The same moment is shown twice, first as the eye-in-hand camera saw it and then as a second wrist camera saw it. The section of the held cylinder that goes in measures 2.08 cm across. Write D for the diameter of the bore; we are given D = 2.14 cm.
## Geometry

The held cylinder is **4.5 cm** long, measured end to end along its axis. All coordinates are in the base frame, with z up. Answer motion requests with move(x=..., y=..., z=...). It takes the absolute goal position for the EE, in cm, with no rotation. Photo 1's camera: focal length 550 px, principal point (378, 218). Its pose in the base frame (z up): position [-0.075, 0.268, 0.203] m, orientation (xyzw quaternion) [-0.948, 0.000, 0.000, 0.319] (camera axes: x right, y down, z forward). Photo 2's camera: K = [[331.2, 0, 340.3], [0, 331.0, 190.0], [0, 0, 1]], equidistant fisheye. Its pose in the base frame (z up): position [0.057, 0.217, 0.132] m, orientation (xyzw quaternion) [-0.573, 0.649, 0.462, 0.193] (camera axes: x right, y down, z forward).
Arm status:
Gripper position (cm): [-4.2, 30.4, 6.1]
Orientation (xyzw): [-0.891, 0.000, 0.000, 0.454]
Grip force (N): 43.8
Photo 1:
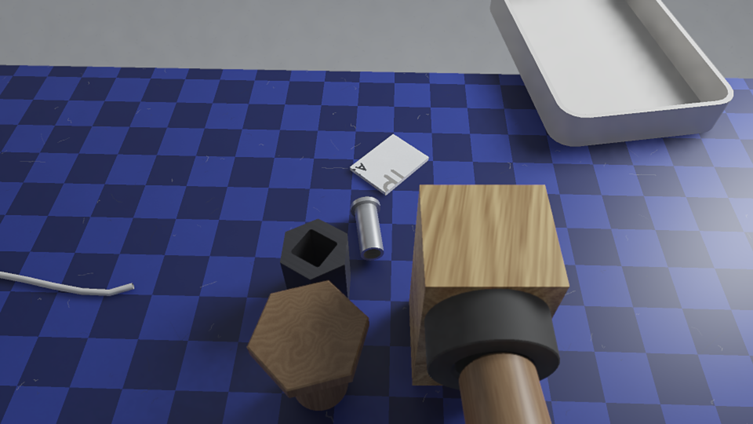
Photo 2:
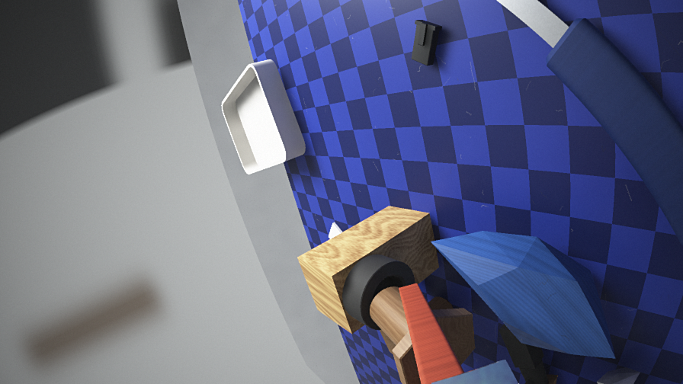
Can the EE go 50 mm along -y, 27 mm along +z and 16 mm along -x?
move(x=-5.8, y=25.4, z=8.8)
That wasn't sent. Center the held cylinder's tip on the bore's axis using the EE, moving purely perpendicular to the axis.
move(x=-4.2, y=30.4, z=5.6)
